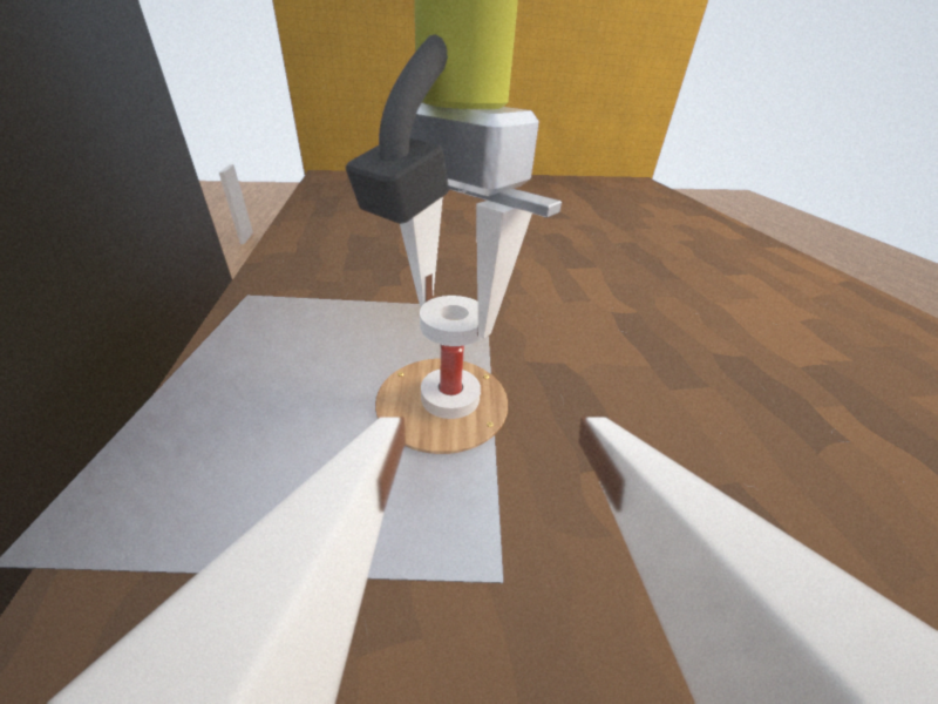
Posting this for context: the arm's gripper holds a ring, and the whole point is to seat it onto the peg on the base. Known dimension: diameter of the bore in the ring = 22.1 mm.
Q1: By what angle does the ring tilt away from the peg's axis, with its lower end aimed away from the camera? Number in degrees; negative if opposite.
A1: 0.0

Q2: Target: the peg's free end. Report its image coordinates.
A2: [452, 344]

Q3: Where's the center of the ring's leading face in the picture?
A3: [453, 326]

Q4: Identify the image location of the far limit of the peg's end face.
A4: [452, 338]

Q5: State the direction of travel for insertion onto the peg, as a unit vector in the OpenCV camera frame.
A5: [-0.06, 0.80, 0.60]

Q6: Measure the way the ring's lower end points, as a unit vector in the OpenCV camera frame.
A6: [-0.06, 0.80, 0.60]

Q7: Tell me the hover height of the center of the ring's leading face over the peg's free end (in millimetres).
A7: 16 mm

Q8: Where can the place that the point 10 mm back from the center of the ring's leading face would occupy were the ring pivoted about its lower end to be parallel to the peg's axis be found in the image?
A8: [453, 315]

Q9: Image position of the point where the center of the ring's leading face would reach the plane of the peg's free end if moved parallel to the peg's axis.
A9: [452, 344]

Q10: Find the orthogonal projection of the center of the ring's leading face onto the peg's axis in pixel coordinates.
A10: [452, 327]
